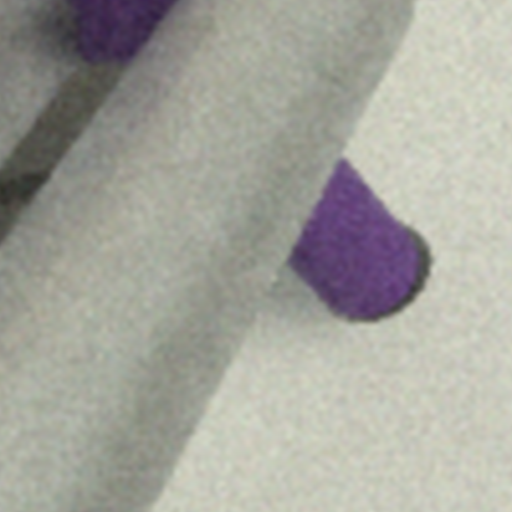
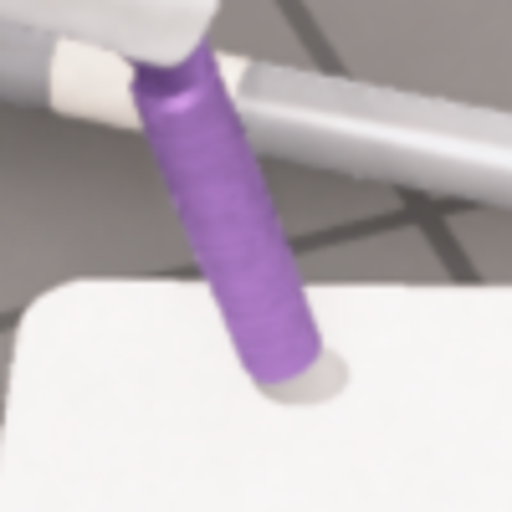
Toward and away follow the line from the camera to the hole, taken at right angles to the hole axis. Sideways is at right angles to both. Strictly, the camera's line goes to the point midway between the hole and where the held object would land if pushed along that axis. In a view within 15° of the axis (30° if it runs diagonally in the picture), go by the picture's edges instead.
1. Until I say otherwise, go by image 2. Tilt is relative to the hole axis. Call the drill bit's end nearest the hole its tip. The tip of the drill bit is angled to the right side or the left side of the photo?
It is angled to the right side.
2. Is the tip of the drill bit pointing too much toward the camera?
No
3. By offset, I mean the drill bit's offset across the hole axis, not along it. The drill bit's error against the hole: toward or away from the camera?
Toward
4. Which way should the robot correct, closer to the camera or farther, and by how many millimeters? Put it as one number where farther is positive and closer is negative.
+1.1 mm
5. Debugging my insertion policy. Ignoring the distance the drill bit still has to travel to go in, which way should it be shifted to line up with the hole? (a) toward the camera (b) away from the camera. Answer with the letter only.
b
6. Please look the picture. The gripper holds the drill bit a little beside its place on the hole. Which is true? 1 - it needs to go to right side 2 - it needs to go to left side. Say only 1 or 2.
1
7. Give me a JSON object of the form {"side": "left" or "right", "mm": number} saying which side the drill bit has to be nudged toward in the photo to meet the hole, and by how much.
{"side": "right", "mm": 1.4}
